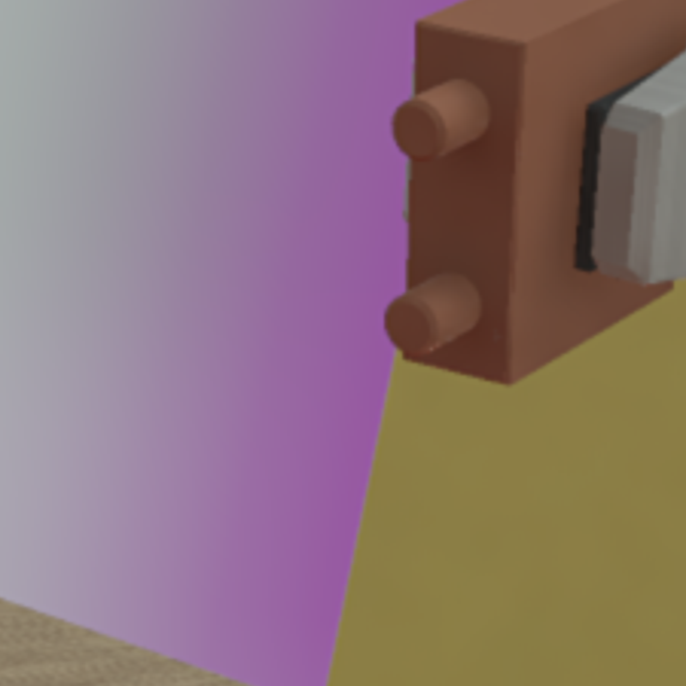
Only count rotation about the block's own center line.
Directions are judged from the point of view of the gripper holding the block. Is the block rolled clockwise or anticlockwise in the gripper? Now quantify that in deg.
Clockwise, 2°
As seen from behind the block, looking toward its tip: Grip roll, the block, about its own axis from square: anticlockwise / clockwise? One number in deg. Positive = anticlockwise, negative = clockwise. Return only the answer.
-2
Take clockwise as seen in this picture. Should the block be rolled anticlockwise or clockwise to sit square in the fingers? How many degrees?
Clockwise, 2°
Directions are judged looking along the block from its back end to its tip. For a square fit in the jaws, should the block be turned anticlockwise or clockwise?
Anticlockwise
